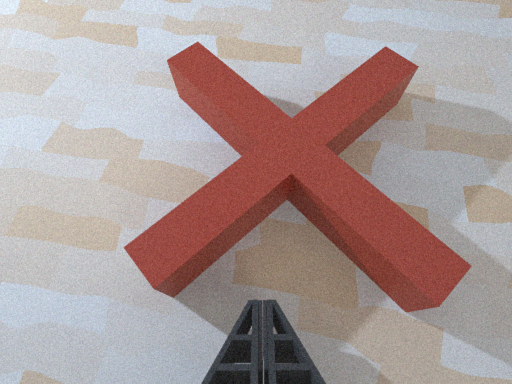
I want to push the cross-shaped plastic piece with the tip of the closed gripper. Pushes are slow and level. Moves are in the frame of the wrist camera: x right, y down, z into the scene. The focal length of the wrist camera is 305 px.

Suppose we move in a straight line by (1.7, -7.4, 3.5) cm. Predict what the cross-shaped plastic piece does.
It slides along with almost no turn.

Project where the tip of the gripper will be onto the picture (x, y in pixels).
(293, 142)

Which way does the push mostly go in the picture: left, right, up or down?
up

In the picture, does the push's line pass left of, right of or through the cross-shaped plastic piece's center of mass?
Through it

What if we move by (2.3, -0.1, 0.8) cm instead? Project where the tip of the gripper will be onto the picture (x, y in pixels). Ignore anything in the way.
(314, 299)

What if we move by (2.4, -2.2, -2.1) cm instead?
(333, 267)
